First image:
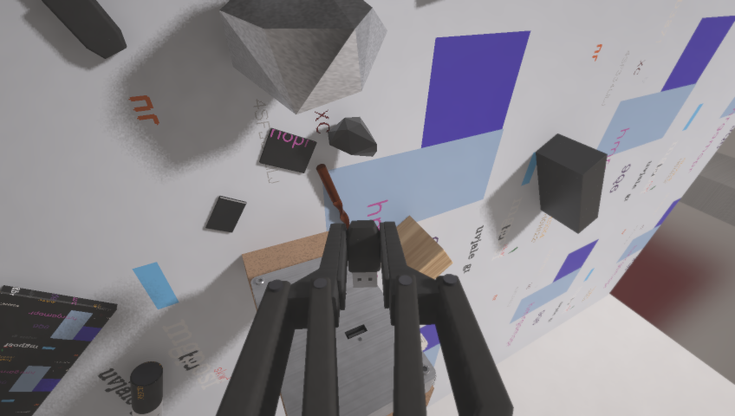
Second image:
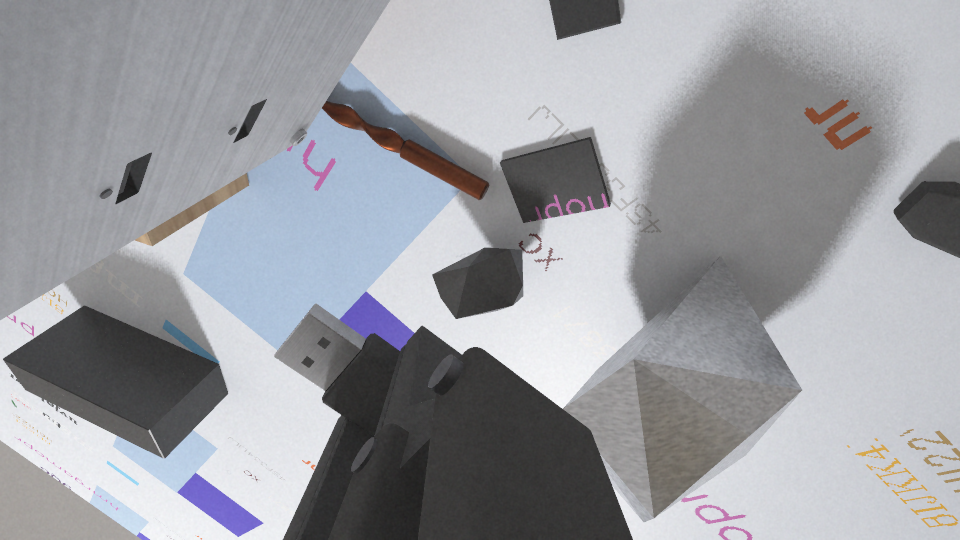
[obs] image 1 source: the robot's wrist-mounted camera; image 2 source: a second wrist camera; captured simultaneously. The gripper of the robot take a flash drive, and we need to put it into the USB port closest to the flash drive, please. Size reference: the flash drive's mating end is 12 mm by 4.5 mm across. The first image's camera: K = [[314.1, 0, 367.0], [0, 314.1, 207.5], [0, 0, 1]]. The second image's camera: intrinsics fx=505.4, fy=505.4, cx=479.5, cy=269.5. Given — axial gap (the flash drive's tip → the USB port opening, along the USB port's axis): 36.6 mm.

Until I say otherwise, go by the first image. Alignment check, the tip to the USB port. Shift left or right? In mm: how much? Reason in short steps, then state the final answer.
Tip at (365, 284), USB port at (356, 331)
Gap along the axis ≈ 36.6 mm
Pushed straight in, it lands at (361, 327)
Its miss has a component of 4.8 px right
Scale that way ≈ 1.78 px/mm
Offset = 4.8 / 1.78 = 2.7 mm
So: 2.7 mm left
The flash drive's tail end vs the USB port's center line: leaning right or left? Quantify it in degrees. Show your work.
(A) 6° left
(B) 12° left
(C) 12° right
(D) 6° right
Tip at (365, 284)
30 mm back along its center line: (363, 236)
If it were straight, that would be at (369, 238)
The difference has a component of 6.7 px left
At about 2.25 px/mm, that's 6.7 / 2.25 = 3.0 mm
Its tail end leans asin(3.0 / 30) = 6° that way, so its tip points right
So: A
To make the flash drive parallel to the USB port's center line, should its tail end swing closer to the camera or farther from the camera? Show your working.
If it were straight, the flash drive would be seen about 41° from end-on
It's seen about 44° from end-on
Its tail end leans 44 - 41 = 3° farther from the camera, so its tip points closer to the camera
So: Closer
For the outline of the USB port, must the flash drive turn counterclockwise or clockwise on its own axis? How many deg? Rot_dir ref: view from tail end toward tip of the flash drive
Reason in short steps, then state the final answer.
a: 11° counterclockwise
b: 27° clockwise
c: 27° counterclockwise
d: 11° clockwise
Across its tip, its midline runs from (353, 284) to (377, 284)
Matched to the USB port, that would run from (354, 288) to (375, 280)
So it's rolled about 27° clockwise
So: c
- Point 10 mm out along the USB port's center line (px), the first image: (356, 320)
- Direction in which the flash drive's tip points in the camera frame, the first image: [0.03, 0.85, 0.53]
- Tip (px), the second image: (294, 329)
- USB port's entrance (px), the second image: (133, 179)
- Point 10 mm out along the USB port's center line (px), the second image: (181, 221)
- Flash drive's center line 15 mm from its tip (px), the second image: (359, 374)
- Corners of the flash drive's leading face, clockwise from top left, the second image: (315, 302), (308, 312), (272, 356), (281, 345)
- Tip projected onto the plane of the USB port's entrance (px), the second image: (133, 188)
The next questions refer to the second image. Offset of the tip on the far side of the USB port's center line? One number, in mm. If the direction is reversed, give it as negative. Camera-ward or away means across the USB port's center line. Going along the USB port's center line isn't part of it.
3.6
